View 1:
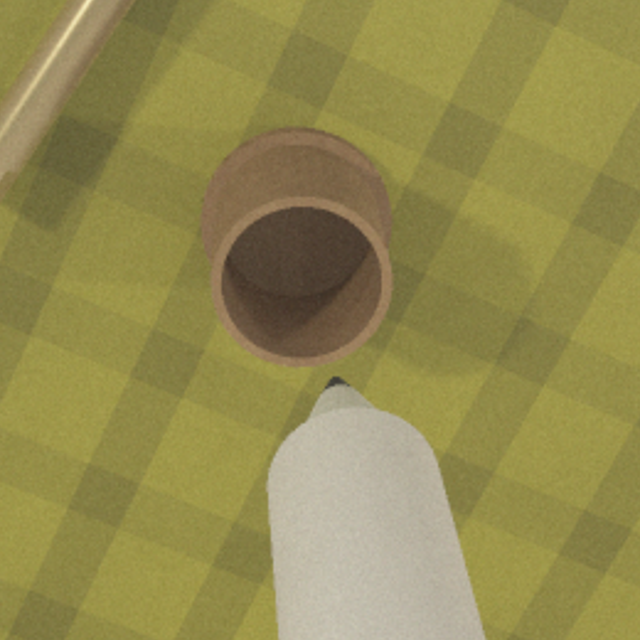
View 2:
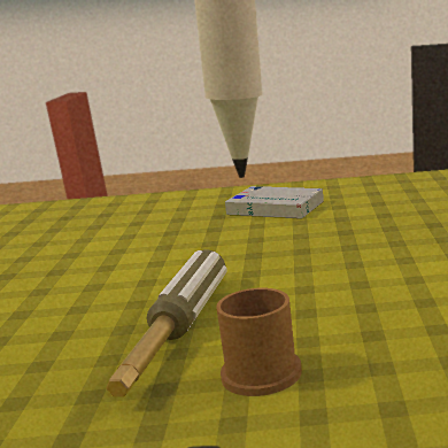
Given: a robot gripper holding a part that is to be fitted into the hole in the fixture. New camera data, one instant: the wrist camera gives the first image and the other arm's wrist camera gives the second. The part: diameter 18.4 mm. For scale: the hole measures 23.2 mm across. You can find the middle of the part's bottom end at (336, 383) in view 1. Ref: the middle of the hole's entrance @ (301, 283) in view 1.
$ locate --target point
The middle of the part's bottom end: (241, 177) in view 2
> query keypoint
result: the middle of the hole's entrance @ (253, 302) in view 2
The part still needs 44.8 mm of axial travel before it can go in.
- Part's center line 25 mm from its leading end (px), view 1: (352, 477)
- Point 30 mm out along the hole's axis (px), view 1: (308, 364)
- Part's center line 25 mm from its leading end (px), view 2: (234, 102)
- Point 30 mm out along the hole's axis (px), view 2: (243, 222)
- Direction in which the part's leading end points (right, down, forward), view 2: [0.03, 0.93, 0.38]
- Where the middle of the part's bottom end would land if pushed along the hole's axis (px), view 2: (256, 297)
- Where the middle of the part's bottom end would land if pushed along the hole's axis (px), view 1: (321, 259)
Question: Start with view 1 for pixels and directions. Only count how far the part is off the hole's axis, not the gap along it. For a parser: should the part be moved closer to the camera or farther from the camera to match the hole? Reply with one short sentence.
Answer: It should be moved farther from the camera.
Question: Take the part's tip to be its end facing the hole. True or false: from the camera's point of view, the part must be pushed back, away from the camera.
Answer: True
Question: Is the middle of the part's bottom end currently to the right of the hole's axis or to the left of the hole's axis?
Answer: Right
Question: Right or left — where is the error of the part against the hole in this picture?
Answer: Right
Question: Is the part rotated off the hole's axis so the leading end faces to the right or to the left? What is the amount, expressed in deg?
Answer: Left, 1 deg
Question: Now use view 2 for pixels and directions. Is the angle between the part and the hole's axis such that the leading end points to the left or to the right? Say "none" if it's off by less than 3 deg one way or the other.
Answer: none
